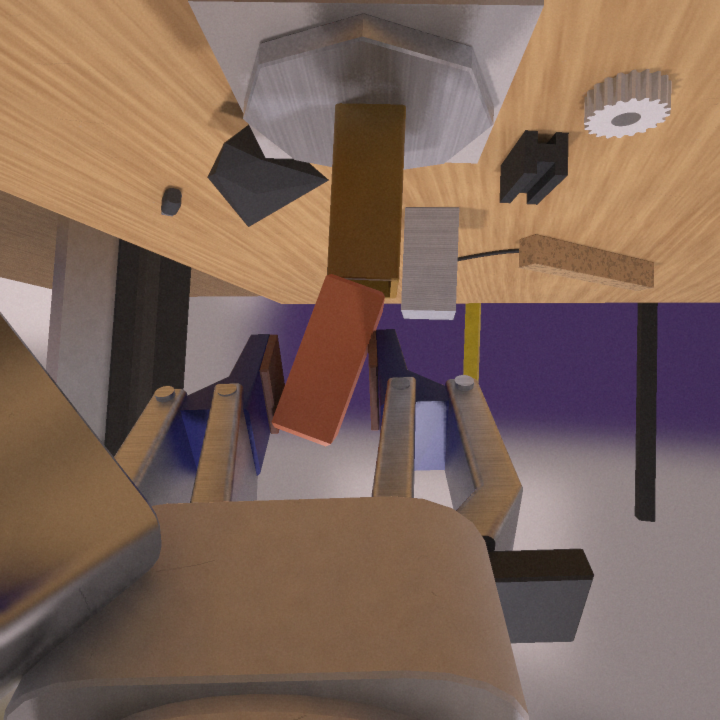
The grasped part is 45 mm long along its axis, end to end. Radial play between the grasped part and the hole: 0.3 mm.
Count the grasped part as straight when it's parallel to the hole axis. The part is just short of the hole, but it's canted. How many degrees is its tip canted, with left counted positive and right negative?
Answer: -18°
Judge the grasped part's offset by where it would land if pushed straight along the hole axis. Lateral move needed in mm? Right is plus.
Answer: 2 mm
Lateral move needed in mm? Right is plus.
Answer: 2 mm
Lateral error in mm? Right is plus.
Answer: -2 mm
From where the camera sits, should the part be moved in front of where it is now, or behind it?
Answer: behind
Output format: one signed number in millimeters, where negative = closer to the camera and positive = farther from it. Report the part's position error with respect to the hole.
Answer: -21
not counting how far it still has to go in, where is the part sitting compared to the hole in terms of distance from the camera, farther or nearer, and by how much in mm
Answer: nearer, 21 mm
